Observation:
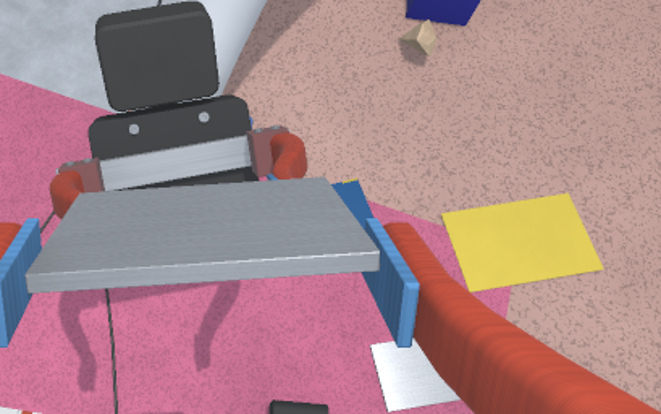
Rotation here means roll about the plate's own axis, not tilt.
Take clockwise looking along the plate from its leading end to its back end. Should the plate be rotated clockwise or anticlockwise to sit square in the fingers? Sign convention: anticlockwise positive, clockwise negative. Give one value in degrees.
4
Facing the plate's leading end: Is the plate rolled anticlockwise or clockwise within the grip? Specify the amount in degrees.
clockwise, 4 degrees
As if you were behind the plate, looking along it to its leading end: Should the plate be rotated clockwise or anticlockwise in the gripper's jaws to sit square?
clockwise
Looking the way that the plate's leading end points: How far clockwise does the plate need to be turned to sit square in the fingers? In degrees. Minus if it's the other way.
4
